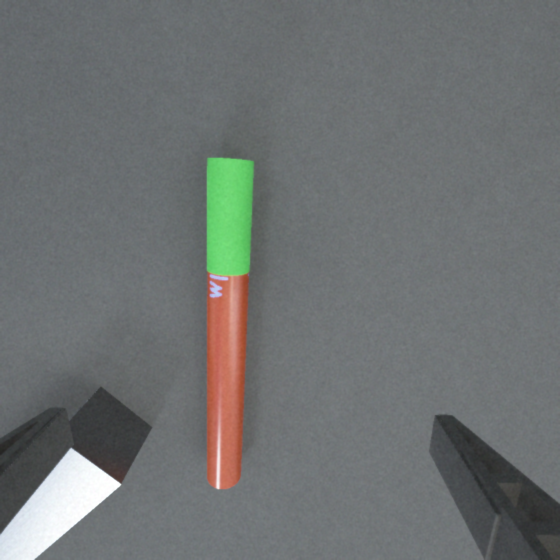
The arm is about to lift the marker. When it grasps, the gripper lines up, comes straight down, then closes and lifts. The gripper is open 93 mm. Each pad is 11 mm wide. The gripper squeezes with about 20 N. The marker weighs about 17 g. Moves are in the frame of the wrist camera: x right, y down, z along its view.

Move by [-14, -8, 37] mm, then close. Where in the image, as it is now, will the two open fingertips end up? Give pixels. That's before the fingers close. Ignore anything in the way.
[95, 360] and [345, 364]

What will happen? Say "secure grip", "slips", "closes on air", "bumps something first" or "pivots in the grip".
closes on air
